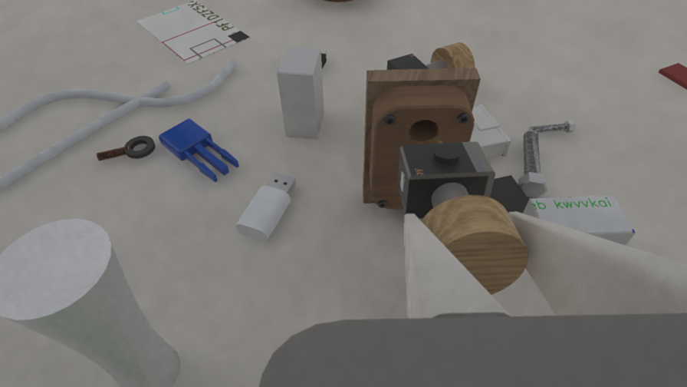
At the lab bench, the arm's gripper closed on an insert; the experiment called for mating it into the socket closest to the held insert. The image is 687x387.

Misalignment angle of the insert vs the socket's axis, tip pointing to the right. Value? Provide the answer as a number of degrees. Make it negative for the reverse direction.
-5

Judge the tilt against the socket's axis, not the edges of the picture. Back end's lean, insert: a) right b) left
a

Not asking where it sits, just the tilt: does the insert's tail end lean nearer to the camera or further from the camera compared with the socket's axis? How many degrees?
nearer, 9 deg

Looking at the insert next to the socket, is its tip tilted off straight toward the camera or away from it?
Its tip is tilted off away from the camera.

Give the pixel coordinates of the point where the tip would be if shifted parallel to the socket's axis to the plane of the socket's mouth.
[426, 129]

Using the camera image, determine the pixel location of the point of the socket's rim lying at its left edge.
[409, 135]

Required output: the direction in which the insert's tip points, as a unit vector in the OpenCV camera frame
[-0.05, -0.62, 0.78]

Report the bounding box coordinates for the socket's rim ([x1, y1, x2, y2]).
[409, 120, 438, 142]

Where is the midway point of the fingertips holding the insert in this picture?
[459, 225]

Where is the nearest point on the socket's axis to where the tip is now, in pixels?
[427, 150]

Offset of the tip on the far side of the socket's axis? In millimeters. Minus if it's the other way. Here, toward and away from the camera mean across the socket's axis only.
-1

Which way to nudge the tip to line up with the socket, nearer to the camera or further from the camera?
further

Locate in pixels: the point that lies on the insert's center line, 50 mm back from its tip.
[467, 244]

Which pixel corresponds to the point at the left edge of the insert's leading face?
[419, 151]

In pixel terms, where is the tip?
[430, 148]

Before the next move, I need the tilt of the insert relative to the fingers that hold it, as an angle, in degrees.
22 deg

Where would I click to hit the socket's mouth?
[423, 131]
